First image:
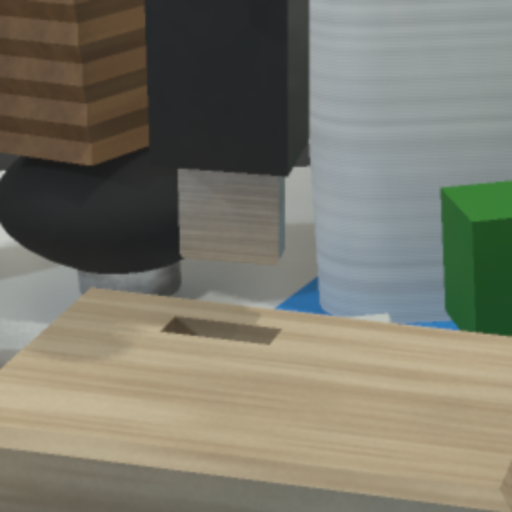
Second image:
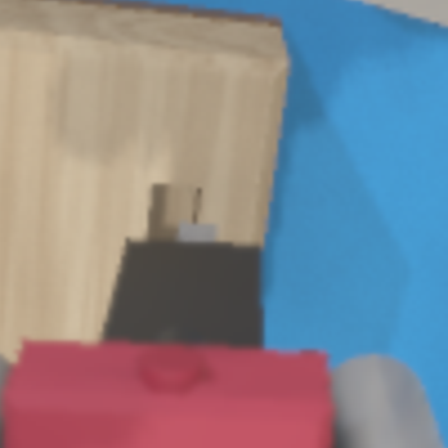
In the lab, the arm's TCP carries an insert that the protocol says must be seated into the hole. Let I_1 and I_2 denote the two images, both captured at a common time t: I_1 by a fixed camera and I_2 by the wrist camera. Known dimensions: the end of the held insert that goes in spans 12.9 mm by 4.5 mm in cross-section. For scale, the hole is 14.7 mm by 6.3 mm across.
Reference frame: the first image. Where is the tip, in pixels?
[232, 256]
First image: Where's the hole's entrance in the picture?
[221, 330]
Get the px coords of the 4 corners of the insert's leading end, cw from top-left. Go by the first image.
[190, 246], [282, 254], [276, 265], [182, 258]
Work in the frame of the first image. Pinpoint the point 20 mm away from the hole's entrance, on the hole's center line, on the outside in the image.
[222, 182]
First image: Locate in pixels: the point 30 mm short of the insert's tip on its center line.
[229, 27]
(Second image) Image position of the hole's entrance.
[170, 241]
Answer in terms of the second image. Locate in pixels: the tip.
[197, 272]
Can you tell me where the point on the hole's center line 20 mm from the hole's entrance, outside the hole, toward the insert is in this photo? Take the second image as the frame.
[168, 299]
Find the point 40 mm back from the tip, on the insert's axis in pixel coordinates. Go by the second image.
[180, 415]
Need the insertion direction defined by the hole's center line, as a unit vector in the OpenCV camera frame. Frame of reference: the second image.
[-0.01, -0.49, 0.87]
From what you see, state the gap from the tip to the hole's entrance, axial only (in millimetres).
9.2 mm
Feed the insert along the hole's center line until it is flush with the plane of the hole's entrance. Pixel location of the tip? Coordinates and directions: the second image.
[196, 247]
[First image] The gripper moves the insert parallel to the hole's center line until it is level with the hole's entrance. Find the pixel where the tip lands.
[232, 322]
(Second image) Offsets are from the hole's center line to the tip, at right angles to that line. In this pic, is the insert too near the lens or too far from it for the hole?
Too far
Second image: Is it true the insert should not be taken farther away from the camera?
Yes
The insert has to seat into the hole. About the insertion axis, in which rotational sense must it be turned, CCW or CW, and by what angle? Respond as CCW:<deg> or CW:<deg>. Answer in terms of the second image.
CW:5
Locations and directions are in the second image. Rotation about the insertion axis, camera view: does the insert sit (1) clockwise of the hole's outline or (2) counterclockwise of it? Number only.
2
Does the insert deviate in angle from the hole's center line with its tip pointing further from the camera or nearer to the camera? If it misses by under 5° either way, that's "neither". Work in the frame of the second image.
neither
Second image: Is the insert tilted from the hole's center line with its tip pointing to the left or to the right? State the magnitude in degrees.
right, 3°
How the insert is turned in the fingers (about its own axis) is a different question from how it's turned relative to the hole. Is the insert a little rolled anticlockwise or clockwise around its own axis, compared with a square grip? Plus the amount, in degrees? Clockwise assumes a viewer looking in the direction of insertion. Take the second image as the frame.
0°
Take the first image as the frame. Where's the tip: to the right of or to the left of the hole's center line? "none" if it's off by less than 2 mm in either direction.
none
